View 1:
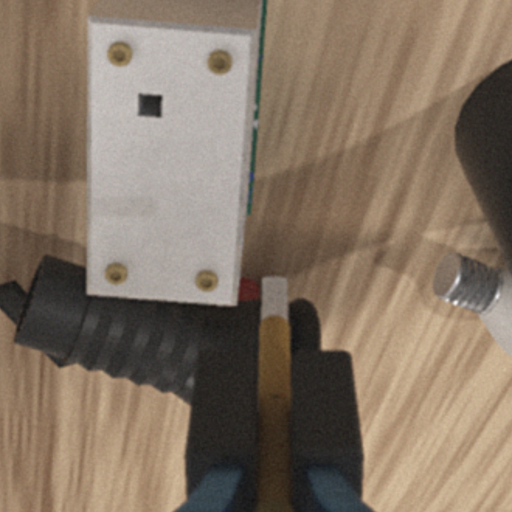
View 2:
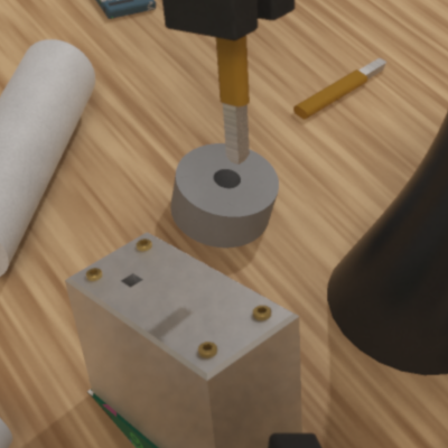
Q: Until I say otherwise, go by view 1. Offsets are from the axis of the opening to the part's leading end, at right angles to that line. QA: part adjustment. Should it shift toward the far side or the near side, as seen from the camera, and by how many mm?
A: Near side, 12.9 mm
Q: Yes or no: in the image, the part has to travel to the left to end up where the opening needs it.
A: Yes
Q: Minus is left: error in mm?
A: 24.1 mm
